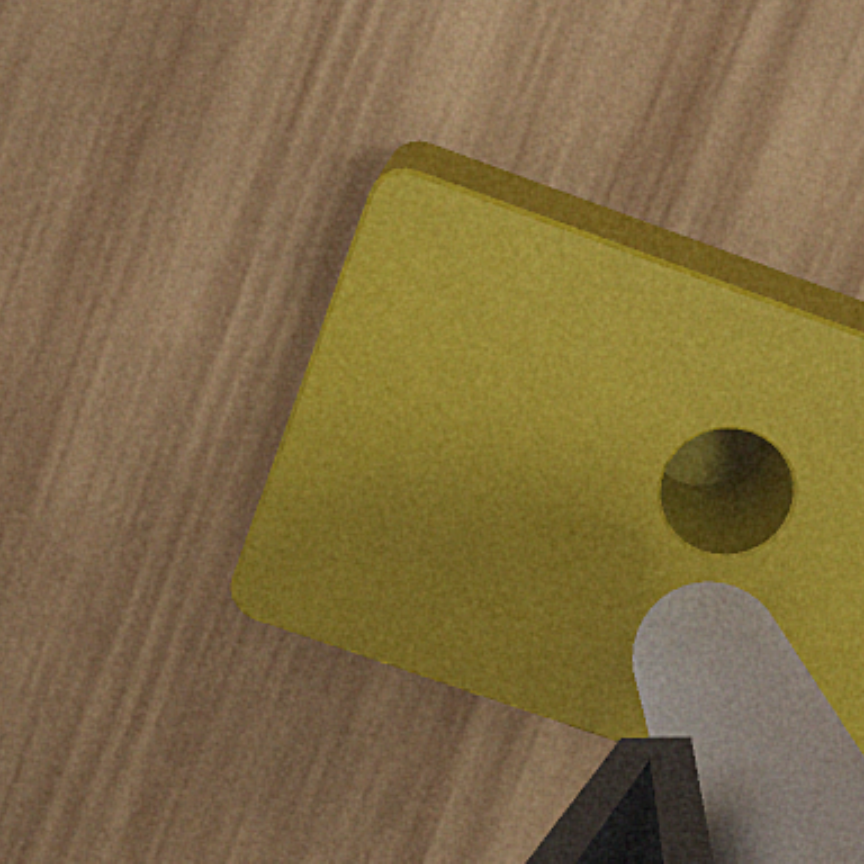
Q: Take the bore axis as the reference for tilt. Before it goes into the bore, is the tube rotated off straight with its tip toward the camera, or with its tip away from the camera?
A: It's rotated with its tip away from the camera.
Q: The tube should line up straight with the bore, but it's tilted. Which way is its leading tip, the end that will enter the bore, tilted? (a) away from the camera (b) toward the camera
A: a
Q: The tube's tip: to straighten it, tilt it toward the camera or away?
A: Toward, by 12°.
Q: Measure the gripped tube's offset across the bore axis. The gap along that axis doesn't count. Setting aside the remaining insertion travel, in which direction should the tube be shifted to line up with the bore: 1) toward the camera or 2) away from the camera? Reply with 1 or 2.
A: 1
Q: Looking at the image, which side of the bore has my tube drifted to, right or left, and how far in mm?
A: Left, 7.6 mm
